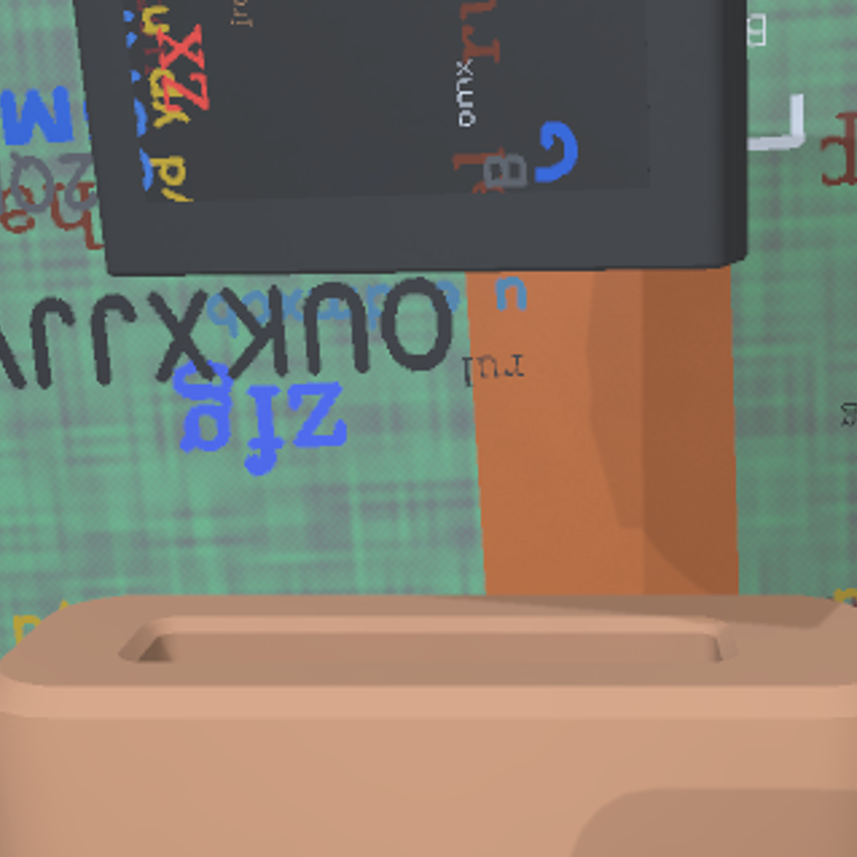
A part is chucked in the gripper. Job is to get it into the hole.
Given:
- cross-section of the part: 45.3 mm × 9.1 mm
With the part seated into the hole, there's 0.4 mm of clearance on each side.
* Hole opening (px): x=432, y=638
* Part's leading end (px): x=417, y=268
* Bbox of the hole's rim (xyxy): [127, 620, 725, 658]
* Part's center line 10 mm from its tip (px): x=407, y=115
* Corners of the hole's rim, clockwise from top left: x=159, y=620, x=715, y=620, x=725, y=658, x=127, y=658
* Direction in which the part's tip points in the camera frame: [0.04, 0.95, 0.31]
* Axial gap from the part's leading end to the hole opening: 29.4 mm
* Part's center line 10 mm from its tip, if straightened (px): x=412, y=115
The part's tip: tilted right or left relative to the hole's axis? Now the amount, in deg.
Right, 2°
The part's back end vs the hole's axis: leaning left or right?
Left
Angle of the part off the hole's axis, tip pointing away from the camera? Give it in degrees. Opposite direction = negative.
-1
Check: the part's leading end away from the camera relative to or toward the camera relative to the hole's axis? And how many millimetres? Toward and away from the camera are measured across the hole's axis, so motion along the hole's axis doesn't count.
Toward, 7.4 mm
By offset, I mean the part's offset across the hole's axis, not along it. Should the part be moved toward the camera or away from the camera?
away from the camera
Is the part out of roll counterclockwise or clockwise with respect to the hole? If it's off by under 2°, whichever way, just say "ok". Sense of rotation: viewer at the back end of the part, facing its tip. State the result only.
Clockwise
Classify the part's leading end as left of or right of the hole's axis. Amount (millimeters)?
Left, 0.2 mm
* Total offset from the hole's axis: 7.4 mm
